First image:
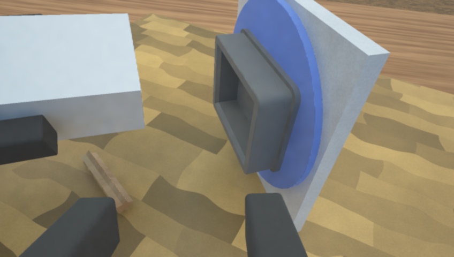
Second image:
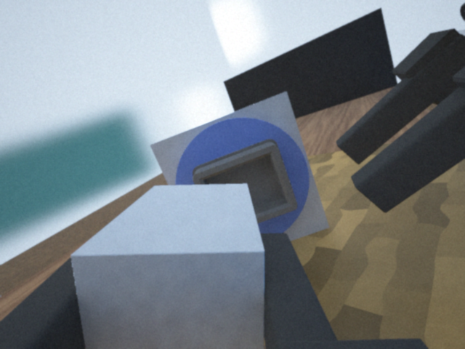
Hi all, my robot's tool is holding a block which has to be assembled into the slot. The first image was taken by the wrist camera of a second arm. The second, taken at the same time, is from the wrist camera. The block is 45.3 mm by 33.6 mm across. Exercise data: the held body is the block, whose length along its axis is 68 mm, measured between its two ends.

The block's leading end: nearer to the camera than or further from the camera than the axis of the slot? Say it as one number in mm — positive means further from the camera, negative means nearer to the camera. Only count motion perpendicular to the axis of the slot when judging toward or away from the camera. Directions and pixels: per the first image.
13.1
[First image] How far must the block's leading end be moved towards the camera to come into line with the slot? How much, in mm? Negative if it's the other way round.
13.1
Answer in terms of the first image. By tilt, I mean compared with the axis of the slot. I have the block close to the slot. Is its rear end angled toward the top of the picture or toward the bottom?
Top
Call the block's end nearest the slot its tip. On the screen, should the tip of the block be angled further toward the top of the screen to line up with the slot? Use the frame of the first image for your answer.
Yes
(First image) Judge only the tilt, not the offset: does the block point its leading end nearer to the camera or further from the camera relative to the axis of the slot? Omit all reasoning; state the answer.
further
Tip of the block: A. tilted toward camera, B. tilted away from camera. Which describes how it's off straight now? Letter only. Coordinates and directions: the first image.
B
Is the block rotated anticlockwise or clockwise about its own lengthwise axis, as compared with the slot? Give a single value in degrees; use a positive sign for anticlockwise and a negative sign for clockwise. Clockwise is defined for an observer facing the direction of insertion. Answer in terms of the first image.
-20
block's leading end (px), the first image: [136, 73]
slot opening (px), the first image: [230, 103]
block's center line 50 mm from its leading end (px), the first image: [20, 82]
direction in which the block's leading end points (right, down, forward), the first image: [0.94, -0.15, 0.30]
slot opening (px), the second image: [246, 192]
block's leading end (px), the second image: [202, 217]
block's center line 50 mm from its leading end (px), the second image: [184, 274]
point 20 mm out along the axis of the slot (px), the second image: [248, 202]
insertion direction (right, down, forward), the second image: [-0.01, -0.24, 0.97]
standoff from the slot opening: 42.3 mm
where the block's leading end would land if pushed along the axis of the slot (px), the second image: [208, 191]
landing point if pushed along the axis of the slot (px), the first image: [217, 63]
